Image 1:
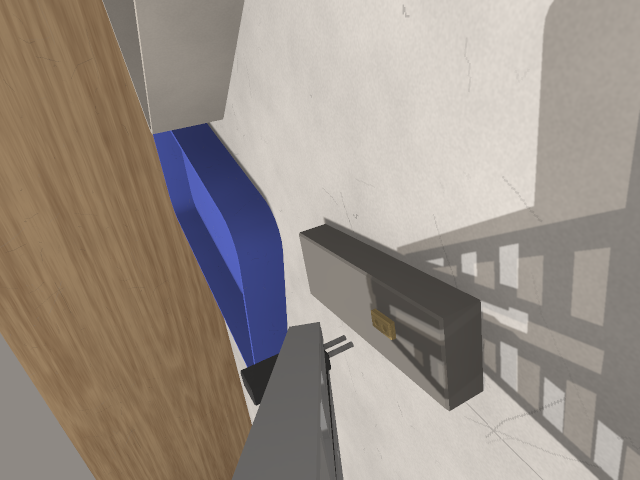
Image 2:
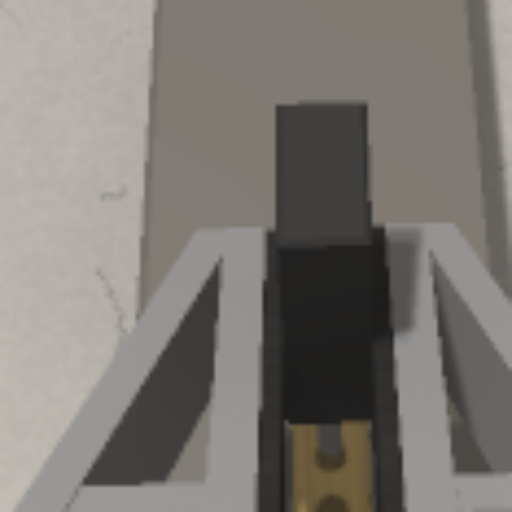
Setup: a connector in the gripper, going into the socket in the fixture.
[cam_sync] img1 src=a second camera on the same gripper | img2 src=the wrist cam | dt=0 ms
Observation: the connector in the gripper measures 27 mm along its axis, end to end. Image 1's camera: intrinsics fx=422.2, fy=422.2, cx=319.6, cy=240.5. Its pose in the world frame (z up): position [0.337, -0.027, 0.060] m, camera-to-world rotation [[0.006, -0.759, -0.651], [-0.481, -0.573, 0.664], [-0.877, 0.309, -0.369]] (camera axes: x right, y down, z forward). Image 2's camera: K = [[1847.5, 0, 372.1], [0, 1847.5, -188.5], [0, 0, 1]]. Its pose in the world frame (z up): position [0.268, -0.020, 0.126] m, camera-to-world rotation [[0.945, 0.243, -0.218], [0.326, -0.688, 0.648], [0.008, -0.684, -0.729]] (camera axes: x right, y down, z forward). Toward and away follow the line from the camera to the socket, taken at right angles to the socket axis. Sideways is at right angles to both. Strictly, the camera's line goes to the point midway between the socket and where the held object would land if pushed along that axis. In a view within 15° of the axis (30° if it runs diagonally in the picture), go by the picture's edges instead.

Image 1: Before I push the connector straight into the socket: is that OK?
Yes. It's lined up and straight, so push it straight in.
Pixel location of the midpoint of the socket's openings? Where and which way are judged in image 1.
(380, 325)
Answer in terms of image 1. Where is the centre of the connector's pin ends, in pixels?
(348, 340)
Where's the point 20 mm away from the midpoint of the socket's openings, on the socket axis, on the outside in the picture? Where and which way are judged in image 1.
(311, 357)
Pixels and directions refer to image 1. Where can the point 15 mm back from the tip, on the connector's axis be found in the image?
(294, 366)
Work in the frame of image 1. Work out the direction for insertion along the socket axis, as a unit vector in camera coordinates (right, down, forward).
[0.88, -0.31, 0.37]
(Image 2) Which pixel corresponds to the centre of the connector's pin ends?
(329, 416)
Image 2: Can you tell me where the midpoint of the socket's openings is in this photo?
(331, 481)
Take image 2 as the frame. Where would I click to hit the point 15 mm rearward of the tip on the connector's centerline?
(326, 290)
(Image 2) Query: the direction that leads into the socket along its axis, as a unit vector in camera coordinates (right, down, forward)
[-0.01, 0.68, 0.73]
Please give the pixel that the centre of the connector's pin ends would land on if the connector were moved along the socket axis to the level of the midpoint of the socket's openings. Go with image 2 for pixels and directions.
(331, 484)
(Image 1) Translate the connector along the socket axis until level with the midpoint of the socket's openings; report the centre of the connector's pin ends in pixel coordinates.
(380, 325)
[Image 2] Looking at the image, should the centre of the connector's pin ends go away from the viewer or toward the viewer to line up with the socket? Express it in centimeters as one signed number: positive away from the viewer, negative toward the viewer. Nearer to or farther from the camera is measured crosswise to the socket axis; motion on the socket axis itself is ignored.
0.02
